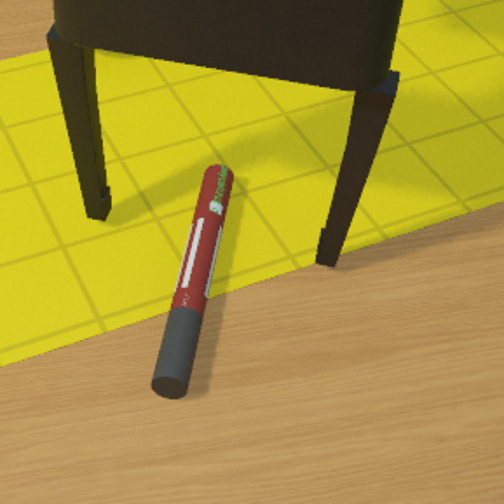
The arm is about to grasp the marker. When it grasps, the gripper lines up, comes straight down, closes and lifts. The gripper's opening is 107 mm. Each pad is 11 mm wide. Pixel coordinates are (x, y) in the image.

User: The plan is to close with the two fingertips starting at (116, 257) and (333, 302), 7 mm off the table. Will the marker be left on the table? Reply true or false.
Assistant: false
